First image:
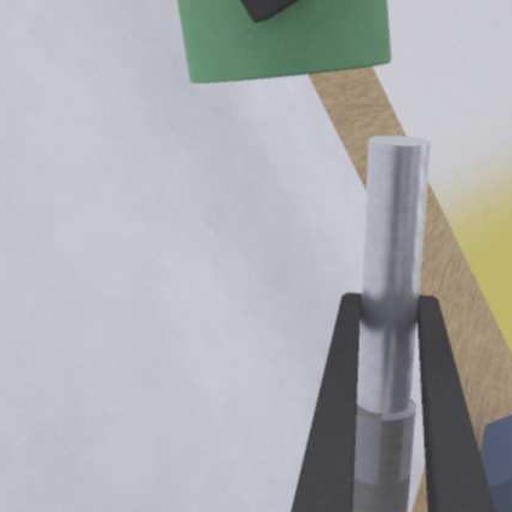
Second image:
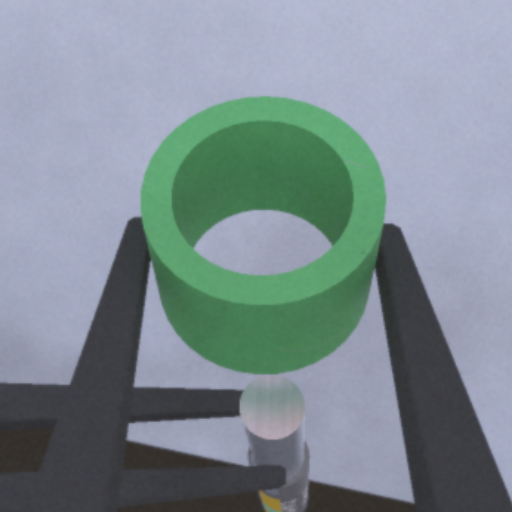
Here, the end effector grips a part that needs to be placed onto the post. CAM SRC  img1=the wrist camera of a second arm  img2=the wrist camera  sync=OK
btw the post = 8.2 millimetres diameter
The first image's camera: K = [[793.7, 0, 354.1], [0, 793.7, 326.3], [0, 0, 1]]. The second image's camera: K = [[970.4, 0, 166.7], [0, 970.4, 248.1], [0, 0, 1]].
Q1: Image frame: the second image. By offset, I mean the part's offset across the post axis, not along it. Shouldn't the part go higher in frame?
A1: No
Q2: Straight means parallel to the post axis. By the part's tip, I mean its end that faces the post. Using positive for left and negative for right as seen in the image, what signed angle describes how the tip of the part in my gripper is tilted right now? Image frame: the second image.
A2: 2°
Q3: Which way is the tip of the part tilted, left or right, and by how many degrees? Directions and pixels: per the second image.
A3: Left, 2 degrees
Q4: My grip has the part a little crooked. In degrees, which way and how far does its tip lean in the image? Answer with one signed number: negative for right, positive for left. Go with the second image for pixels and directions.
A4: 2°
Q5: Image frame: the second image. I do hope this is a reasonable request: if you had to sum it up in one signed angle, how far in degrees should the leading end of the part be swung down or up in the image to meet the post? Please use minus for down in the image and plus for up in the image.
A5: +8°
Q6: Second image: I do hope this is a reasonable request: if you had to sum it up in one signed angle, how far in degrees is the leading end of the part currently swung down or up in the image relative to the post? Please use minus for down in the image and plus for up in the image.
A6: -8°
